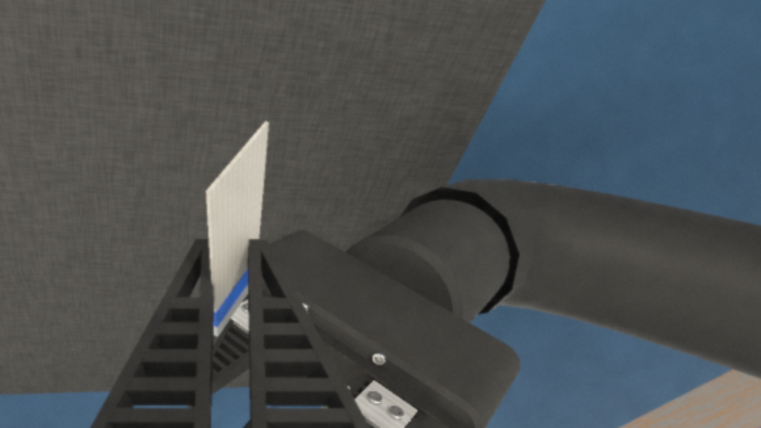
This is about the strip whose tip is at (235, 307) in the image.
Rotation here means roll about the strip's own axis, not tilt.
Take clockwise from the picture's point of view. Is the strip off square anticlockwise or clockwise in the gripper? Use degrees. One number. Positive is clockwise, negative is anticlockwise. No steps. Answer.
+32
